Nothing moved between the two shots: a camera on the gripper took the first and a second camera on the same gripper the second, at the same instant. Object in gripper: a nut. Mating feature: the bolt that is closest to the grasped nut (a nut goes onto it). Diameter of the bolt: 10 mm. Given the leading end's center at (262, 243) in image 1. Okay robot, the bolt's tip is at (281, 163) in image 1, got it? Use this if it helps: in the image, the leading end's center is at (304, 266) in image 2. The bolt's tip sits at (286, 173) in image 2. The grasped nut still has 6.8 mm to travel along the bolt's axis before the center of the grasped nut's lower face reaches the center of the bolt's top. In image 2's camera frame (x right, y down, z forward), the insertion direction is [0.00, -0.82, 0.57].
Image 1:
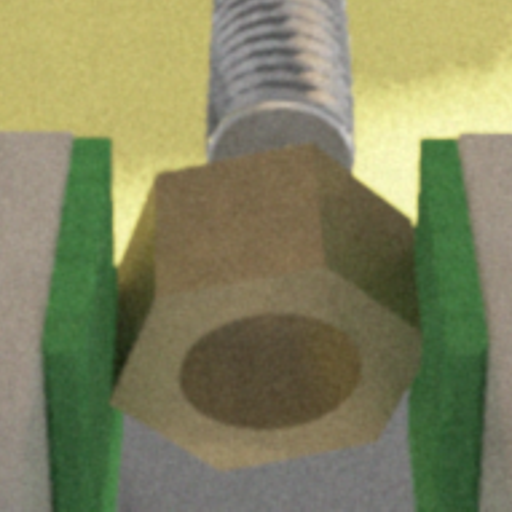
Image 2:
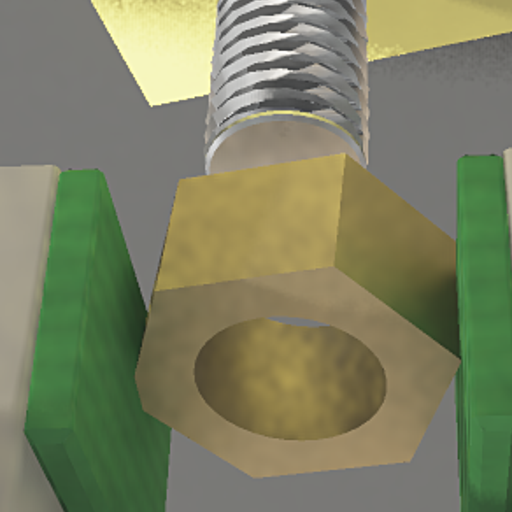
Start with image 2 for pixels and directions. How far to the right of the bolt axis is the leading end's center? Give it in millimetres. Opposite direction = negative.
1.2
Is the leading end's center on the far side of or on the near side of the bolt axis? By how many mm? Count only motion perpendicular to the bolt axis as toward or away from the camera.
0.1 mm to the far side
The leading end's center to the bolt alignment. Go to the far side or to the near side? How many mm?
0.1 mm to the near side
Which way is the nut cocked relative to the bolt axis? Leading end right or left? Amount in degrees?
4 deg right
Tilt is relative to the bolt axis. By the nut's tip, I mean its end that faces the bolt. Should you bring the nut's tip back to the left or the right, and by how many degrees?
The left, 4°
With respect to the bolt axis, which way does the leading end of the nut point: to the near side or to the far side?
far side
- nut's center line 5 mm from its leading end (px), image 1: (267, 317)
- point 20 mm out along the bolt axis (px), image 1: (284, 438)
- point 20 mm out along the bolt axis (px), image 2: (275, 466)
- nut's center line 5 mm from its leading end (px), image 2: (296, 332)
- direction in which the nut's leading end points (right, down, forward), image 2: [0.06, -0.75, 0.66]
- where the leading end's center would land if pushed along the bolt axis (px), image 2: (306, 175)
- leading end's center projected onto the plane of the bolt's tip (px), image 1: (262, 160)
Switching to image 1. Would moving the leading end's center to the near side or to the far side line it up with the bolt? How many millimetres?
0.3 mm to the far side
